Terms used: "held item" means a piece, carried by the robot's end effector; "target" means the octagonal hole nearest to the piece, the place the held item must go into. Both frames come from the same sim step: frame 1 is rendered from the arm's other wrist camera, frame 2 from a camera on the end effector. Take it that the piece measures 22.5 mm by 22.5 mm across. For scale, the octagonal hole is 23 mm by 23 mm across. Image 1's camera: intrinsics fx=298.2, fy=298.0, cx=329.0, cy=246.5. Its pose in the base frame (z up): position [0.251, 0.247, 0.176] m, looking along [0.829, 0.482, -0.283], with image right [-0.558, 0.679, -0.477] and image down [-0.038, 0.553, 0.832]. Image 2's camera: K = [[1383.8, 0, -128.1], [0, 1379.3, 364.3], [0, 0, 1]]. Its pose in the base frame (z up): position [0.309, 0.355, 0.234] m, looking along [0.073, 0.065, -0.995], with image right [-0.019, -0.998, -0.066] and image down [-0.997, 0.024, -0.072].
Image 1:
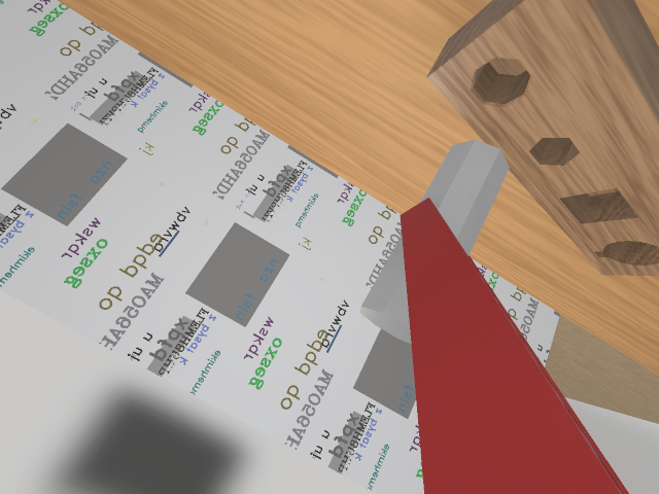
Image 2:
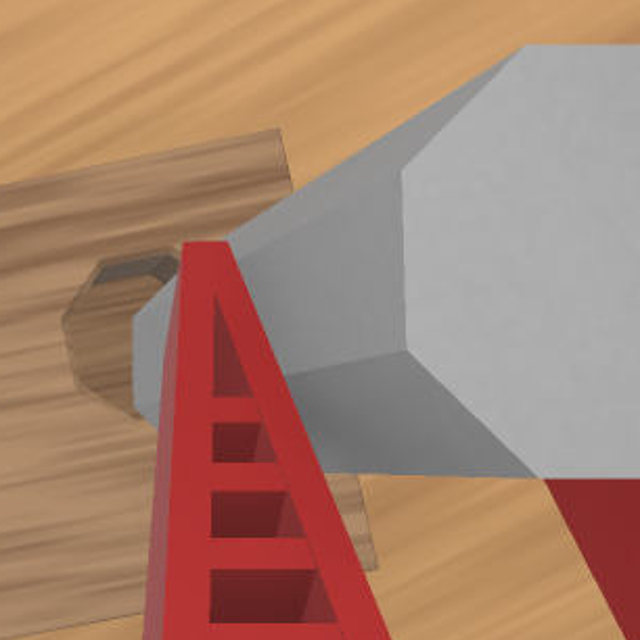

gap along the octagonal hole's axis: 54 mm
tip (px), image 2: [240, 362]
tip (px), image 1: [475, 164]
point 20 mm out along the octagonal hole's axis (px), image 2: [173, 321]
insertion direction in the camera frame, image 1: [0.48, -0.83, 0.28]
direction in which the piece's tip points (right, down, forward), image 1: [0.52, -0.79, 0.32]
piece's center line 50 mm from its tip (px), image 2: [433, 310]
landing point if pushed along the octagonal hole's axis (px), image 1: [516, 73]
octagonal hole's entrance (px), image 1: [499, 83]

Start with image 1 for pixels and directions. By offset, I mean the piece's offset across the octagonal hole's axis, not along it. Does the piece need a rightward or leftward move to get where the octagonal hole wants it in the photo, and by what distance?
Leftward, 5 mm

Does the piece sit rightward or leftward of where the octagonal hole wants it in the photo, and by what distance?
Rightward, 5 mm
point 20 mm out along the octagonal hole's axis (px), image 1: [485, 113]

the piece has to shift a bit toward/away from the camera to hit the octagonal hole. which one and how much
away, 6 mm

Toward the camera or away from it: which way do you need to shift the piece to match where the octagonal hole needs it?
Away

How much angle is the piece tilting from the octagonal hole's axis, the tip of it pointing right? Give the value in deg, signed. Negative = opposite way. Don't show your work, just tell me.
2

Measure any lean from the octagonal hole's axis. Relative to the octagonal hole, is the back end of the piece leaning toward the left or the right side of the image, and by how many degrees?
Toward the left side, 2 degrees

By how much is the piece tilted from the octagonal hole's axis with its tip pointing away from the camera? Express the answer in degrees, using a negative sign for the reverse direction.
3

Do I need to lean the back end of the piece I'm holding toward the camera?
No.
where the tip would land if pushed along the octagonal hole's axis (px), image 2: [165, 389]
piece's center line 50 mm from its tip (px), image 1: [422, 265]
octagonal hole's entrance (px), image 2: [152, 336]

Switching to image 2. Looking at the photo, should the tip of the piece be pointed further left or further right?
It should be pointed further right.

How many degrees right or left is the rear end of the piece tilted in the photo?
4° right.
